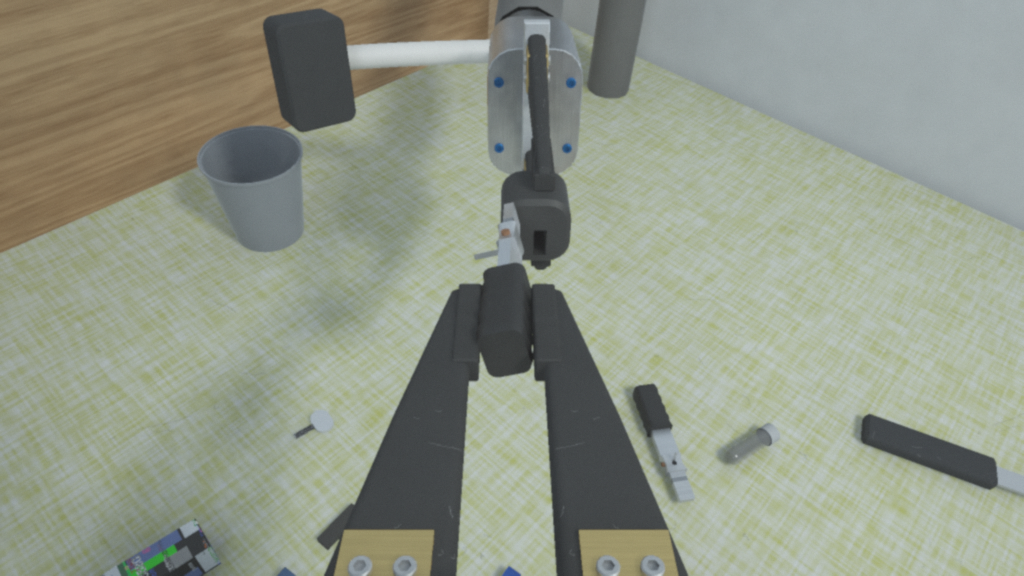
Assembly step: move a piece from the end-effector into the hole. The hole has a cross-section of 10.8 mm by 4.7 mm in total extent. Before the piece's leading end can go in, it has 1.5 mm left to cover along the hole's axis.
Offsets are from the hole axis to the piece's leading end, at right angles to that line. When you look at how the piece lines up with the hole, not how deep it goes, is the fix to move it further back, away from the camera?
Yes
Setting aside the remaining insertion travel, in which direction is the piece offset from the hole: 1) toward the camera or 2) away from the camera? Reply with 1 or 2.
1
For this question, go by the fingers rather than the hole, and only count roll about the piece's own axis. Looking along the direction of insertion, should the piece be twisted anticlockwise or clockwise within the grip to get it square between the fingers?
clockwise
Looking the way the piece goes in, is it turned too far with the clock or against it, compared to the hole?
Against it
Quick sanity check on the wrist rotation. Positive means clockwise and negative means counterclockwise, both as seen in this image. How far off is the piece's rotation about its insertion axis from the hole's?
-15°
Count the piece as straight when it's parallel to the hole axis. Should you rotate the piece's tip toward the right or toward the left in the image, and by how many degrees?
Toward the left, 2°
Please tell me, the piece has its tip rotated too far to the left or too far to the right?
Too far to the right.
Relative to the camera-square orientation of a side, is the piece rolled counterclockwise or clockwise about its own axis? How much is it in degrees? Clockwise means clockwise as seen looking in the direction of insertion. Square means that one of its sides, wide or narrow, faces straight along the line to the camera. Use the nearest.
Counterclockwise, 17 deg
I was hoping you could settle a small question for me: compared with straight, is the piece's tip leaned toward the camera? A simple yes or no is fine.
No
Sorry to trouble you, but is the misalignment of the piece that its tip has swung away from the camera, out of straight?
Yes
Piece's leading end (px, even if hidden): x=512, y=214
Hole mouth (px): x=539, y=242
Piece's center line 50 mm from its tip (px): x=508, y=292
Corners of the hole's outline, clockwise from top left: x=533, y=230, x=546, y=230, x=545, y=255, x=533, y=255
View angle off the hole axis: 33 deg
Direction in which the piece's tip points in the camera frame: [0.02, -0.55, 0.84]
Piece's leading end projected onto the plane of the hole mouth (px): x=512, y=212
